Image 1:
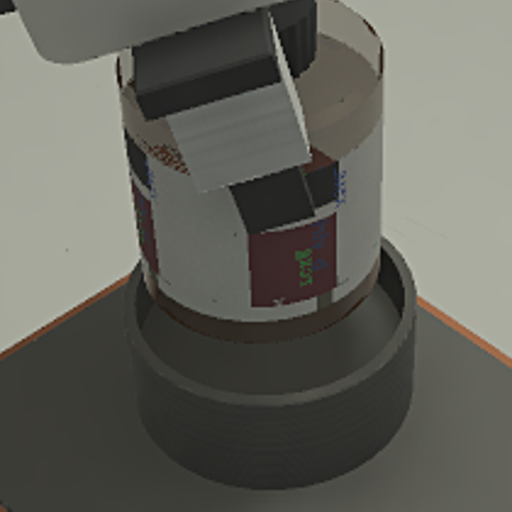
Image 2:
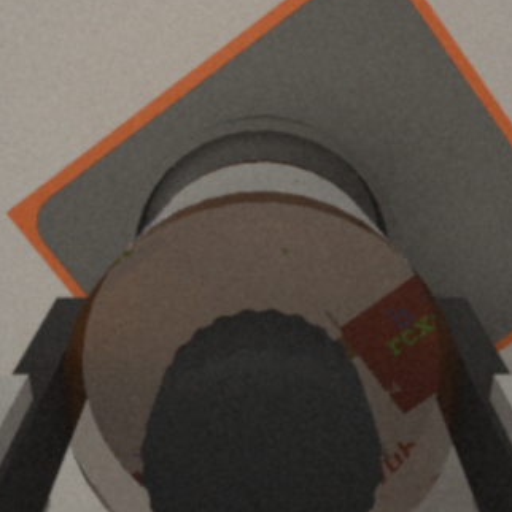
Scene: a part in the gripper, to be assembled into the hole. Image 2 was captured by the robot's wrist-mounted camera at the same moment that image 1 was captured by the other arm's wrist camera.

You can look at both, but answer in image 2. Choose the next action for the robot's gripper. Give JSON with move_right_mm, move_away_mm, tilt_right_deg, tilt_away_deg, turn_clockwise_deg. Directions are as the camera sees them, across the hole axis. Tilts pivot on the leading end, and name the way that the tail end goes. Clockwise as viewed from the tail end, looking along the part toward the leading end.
{"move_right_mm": 0.1, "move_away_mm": -1.4, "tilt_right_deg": 0, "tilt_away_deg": 0, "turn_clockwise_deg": 0}
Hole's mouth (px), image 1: [269, 295]
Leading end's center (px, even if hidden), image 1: [261, 265]
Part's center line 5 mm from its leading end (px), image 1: [260, 248]
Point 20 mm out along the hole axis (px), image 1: [266, 229]
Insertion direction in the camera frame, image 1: [0.03, 0.68, 0.73]
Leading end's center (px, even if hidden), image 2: [261, 274]
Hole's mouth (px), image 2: [261, 257]
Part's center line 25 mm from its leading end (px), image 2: [261, 315]
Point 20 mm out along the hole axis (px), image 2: [261, 283]
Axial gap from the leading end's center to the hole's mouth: 9.5 mm
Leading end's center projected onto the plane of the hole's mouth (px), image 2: [261, 263]
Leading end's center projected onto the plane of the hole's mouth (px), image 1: [263, 296]
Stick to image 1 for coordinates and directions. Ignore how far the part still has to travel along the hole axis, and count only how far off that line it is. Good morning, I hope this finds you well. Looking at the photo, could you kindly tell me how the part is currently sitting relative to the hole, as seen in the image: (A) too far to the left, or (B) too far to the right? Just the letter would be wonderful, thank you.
A
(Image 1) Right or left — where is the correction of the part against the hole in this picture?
Right
